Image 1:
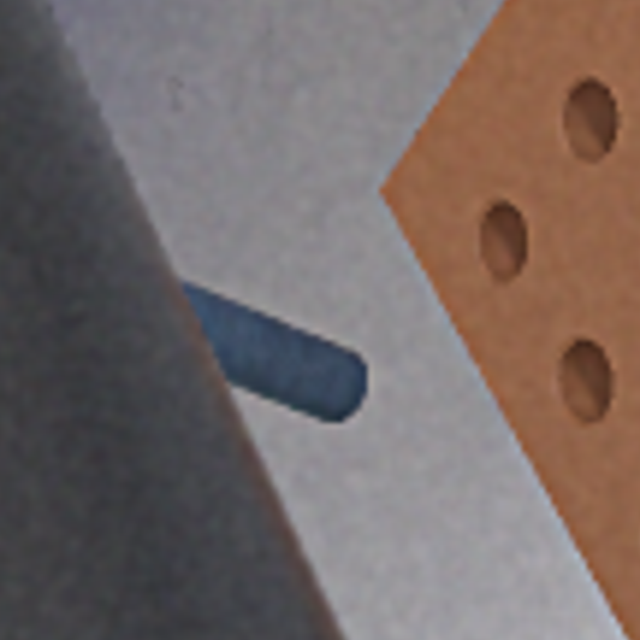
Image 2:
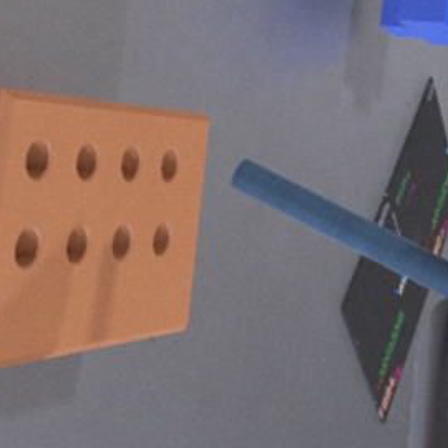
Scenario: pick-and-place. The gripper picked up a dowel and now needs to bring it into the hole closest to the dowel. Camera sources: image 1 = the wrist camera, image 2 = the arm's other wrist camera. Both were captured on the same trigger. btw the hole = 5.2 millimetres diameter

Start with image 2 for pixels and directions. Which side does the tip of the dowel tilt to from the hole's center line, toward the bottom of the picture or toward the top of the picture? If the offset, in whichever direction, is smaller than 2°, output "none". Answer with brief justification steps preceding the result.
Tip at (239, 173)
30 mm back along its center line: (419, 264)
If it were straight, that would be at (433, 190)
The difference has a component of 75.8 px toward the bottom of the picture
At about 7.17 px/mm, that's 75.8 / 7.17 = 10.6 mm
Its rear end leans asin(10.6 / 30) = 21° that way, so its tip points toward the top of the picture
=> up
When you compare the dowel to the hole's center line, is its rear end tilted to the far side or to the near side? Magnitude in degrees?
far side, 6°
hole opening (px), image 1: (581, 381)
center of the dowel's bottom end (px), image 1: (337, 385)
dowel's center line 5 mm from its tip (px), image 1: (280, 362)
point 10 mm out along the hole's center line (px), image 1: (447, 383)
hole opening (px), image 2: (131, 163)
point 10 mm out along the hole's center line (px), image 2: (191, 169)
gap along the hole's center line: 17.9 mm
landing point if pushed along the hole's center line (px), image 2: (131, 163)
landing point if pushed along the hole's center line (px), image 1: (581, 382)
